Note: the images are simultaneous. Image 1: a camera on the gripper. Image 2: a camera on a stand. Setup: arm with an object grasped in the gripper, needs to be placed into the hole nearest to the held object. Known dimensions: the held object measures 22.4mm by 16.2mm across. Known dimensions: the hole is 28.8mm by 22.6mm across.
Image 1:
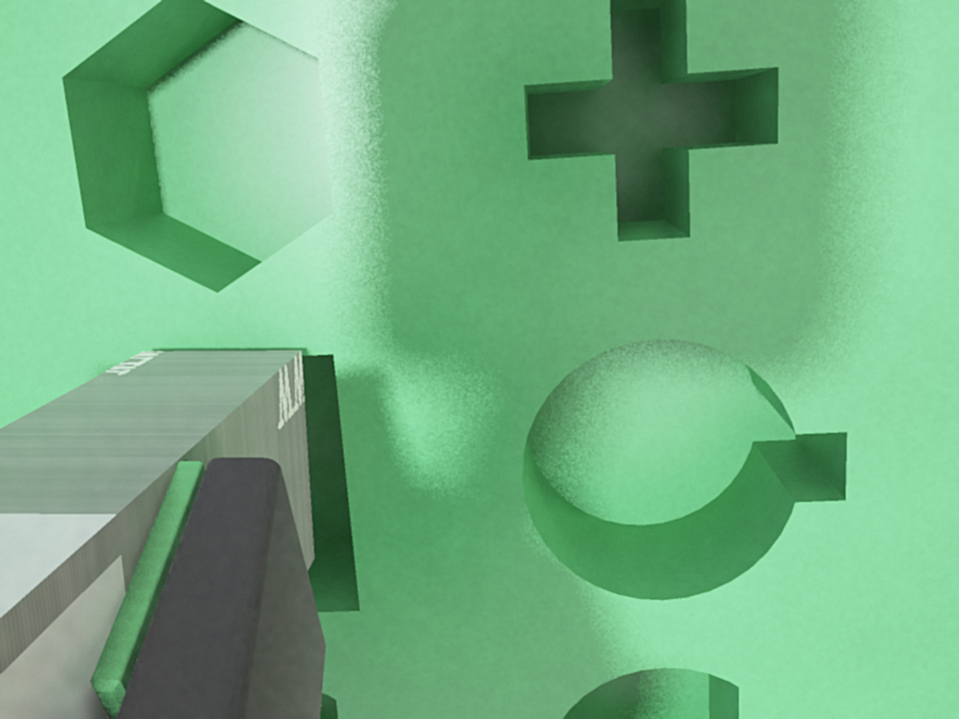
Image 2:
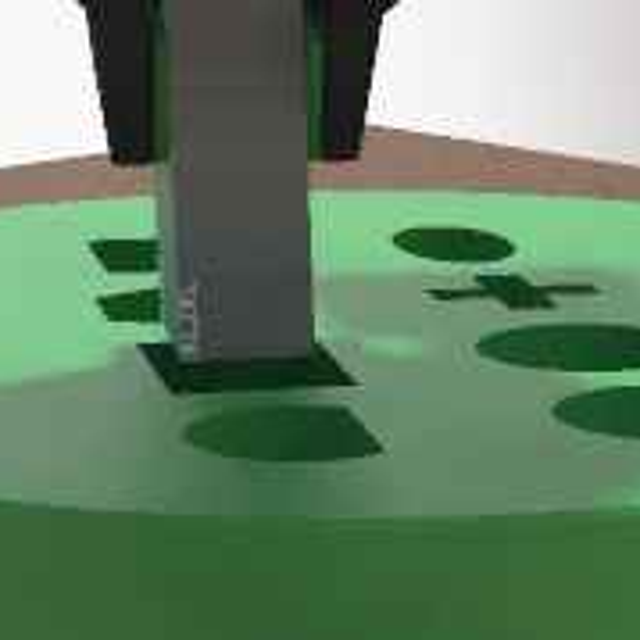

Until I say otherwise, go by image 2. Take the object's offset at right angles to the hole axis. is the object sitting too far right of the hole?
no
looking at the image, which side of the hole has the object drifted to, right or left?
left
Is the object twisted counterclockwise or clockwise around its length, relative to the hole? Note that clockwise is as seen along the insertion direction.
Clockwise
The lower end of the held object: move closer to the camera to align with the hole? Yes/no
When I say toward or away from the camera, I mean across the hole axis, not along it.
Yes
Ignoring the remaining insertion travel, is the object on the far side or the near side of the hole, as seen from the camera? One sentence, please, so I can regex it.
It is on the far side.
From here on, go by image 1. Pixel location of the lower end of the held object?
(230, 456)
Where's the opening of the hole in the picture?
(242, 490)
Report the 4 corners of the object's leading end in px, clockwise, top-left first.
(143, 351), (301, 350), (314, 557), (164, 556)
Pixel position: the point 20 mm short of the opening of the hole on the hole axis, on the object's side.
(172, 574)
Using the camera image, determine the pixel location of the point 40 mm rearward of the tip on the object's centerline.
(28, 664)
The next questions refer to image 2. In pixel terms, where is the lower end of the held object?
(236, 339)
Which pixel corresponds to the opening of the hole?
(244, 363)
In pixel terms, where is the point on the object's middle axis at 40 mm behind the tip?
(222, 11)
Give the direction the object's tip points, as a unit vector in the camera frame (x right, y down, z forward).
[-0.03, 0.93, 0.37]
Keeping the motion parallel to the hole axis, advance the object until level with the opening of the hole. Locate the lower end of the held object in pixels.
(237, 355)
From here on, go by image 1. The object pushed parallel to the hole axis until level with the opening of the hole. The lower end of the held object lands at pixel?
(236, 450)
